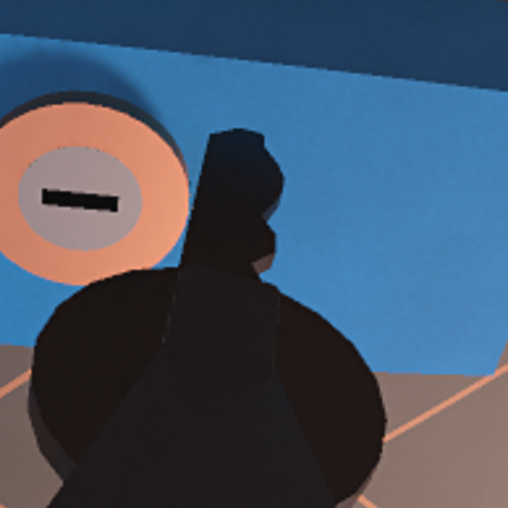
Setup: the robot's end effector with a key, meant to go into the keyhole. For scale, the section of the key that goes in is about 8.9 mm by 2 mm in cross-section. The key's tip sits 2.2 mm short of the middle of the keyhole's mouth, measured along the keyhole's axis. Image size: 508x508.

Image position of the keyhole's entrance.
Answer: (79, 200)

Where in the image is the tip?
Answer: (249, 138)

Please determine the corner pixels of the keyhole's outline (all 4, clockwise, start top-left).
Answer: (42, 188), (118, 196), (117, 211), (41, 204)

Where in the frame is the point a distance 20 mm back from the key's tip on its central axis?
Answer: (233, 241)

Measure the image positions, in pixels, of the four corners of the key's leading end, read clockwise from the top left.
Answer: (240, 127), (263, 133), (259, 148), (235, 142)

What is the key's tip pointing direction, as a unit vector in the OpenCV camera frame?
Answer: [0.03, -0.47, 0.88]

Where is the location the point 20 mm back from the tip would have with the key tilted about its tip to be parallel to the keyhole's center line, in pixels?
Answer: (262, 246)

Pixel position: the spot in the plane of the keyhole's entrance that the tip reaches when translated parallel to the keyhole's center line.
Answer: (248, 128)

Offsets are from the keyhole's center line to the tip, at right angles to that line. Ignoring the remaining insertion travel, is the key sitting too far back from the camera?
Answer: No.

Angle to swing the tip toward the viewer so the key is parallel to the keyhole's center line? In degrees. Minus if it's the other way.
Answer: 1

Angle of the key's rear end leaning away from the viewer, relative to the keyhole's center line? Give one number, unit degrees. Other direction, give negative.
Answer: -1

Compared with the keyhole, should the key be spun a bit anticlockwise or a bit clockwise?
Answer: anticlockwise

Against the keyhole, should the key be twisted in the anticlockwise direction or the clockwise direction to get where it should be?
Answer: anticlockwise

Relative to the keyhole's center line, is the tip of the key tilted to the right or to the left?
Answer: Right

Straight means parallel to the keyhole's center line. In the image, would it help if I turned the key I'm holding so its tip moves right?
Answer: No
